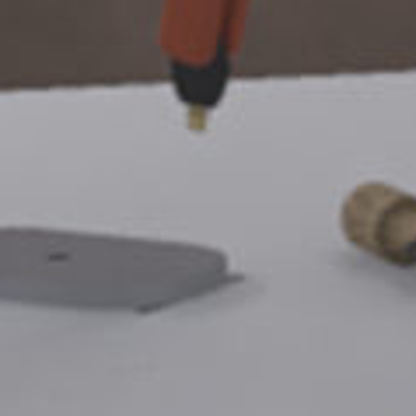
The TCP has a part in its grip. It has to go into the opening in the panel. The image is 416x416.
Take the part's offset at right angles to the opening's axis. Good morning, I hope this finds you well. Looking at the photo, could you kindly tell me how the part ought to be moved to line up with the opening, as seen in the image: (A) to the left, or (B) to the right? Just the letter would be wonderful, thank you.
A

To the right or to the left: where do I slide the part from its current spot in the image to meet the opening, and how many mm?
To the left, 27.8 mm

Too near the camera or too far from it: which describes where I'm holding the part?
Too near the camera.

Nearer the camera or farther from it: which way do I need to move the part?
Farther from it.

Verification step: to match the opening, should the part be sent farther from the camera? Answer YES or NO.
YES
